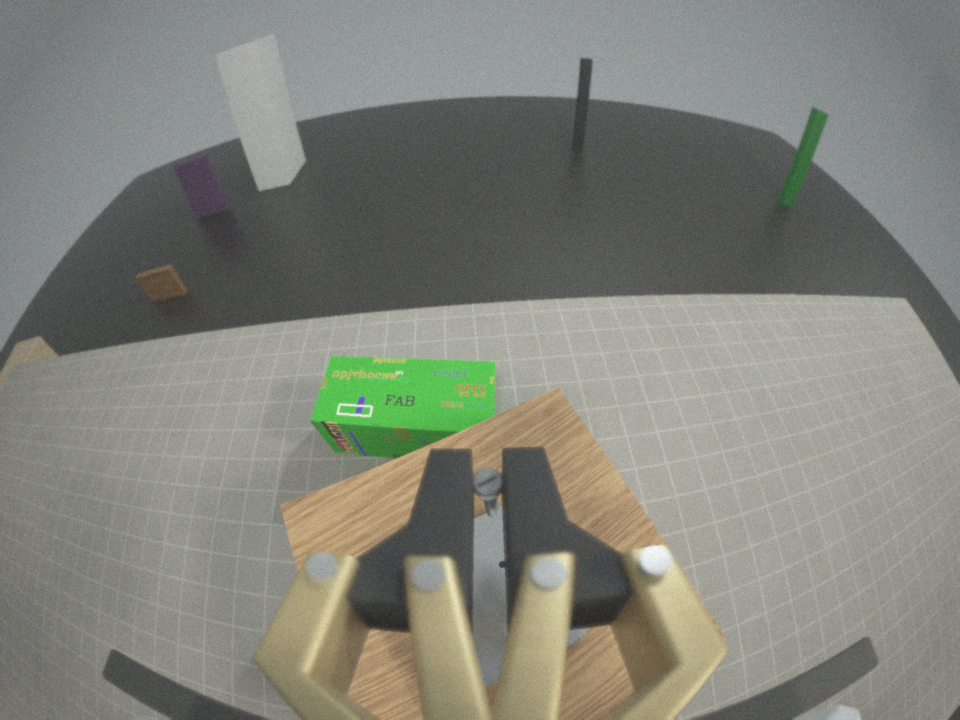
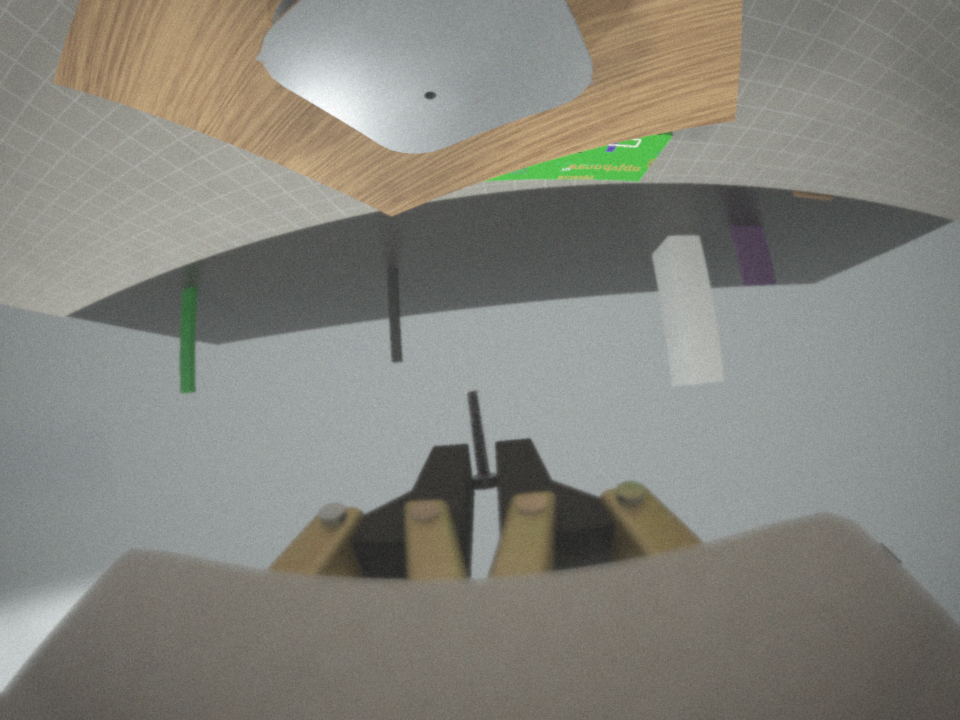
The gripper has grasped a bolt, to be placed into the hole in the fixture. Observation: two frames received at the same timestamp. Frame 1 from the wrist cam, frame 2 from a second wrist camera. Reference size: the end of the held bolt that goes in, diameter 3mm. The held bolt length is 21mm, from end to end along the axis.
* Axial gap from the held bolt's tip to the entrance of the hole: 0.0761 m
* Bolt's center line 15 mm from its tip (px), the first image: (489, 491)
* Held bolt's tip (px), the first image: (492, 511)
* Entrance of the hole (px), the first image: (502, 564)
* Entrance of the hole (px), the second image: (430, 95)
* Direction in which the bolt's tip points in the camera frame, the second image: [-0.14, -0.99, 0.08]
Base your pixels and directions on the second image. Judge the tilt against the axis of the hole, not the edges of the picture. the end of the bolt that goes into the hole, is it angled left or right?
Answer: left
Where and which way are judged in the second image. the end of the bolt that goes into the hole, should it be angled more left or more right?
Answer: right
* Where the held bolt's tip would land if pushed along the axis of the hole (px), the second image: (448, 100)
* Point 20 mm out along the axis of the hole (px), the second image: (432, 152)
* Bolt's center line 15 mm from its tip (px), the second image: (481, 461)
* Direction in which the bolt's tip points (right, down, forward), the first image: [0.08, 0.61, 0.79]
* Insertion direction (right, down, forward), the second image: [-0.09, -0.99, 0.09]
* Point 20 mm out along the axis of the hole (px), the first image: (504, 557)
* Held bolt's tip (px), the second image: (471, 390)
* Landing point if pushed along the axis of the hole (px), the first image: (491, 557)
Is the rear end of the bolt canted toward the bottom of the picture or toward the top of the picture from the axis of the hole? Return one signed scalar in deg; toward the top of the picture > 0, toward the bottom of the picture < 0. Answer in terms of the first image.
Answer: 1
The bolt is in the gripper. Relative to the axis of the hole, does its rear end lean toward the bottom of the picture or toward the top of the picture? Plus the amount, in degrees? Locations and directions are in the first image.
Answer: 1° up
